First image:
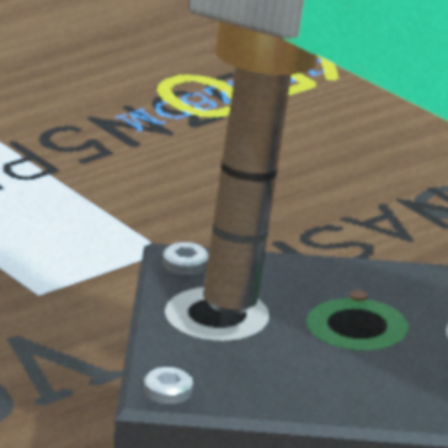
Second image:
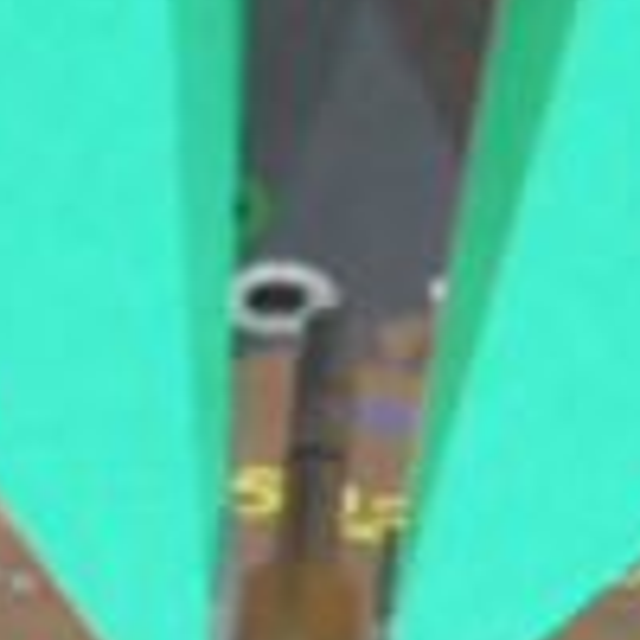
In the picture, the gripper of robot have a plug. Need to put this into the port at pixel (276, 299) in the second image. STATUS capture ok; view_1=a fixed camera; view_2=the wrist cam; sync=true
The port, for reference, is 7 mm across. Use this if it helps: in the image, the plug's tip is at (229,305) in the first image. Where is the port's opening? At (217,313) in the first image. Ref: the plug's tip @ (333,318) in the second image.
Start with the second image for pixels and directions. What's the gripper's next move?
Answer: Swing the plug's rear end 8° right, pivoting on its leading end. Move the plug 5.7 mm left and 3.7 mm to the far side. Then push it straight in.
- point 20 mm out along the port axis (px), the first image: (226,161)
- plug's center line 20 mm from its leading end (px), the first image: (253,141)
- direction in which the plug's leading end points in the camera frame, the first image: [-0.10, 0.91, 0.40]
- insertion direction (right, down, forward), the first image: [-0.01, 0.87, 0.50]
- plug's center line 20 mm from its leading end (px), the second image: (312,495)
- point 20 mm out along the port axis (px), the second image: (283,473)
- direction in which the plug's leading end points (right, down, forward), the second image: [0.10, -0.93, 0.35]
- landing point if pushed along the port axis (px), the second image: (330,275)
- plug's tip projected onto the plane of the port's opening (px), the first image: (226,343)
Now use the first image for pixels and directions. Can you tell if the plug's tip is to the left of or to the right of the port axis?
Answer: right
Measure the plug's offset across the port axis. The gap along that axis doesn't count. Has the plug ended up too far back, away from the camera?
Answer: No
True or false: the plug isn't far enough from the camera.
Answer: True
